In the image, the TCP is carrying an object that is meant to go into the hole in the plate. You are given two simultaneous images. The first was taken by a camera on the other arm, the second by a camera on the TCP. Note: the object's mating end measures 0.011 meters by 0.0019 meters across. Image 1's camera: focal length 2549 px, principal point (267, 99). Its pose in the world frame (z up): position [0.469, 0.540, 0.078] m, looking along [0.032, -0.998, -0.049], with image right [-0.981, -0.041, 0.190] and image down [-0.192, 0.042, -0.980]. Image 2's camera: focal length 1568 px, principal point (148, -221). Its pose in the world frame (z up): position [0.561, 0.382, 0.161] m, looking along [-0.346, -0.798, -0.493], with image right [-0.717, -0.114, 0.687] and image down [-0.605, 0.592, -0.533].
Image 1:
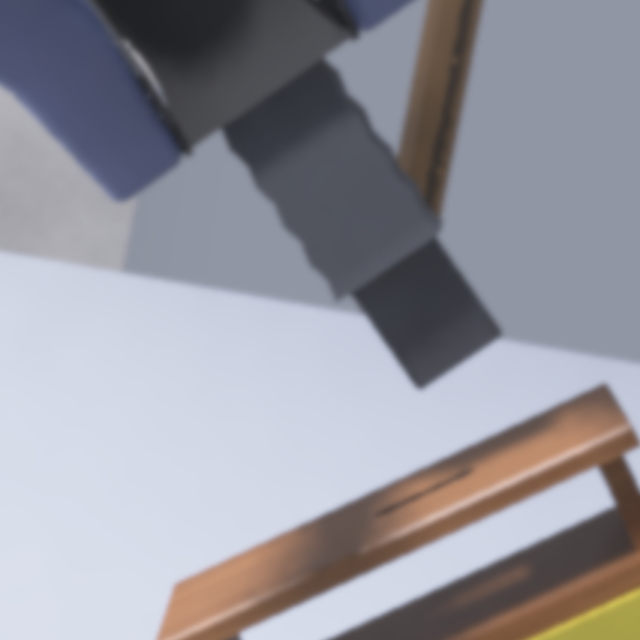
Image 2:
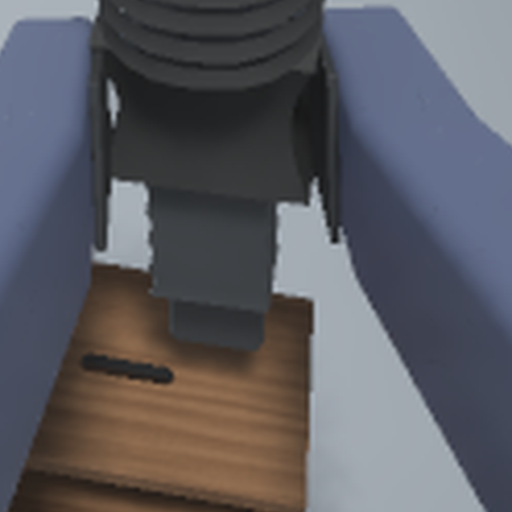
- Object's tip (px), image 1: (460, 362)
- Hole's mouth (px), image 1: (425, 492)
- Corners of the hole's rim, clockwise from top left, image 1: (376, 513), (473, 467), (474, 472), (376, 517)
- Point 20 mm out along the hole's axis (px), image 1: (343, 322)
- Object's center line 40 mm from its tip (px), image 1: (243, 50)
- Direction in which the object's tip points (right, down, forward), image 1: [0.57, 0.82, 0.02]
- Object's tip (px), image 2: (216, 338)
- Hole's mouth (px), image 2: (127, 369)
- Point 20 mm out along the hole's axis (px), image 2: (147, 270)
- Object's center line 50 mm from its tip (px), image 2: (211, 38)
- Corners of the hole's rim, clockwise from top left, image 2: (82, 351), (174, 368), (172, 386), (79, 370)
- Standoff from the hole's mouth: 11.0 mm
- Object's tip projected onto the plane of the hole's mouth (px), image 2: (202, 390)
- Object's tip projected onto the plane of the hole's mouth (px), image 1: (506, 457)

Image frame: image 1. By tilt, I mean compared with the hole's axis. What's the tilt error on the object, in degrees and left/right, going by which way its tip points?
9° right

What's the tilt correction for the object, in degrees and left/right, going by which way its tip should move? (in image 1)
9° left

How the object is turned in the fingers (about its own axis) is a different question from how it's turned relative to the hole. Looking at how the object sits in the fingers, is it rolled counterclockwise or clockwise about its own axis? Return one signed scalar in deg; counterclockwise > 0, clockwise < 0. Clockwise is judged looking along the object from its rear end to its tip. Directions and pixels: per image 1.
-12

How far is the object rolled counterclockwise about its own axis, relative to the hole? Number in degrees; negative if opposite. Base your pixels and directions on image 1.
-4

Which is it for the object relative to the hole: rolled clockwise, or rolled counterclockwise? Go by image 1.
Clockwise

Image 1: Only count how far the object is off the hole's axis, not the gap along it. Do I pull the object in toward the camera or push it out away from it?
Push it out away from the camera, 1.6 mm.

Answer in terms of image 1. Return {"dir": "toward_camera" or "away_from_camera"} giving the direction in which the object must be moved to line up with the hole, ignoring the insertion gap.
{"dir": "away_from_camera"}

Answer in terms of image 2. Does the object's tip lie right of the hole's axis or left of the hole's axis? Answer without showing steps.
Right

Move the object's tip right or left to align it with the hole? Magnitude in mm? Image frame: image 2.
Left, 9.5 mm
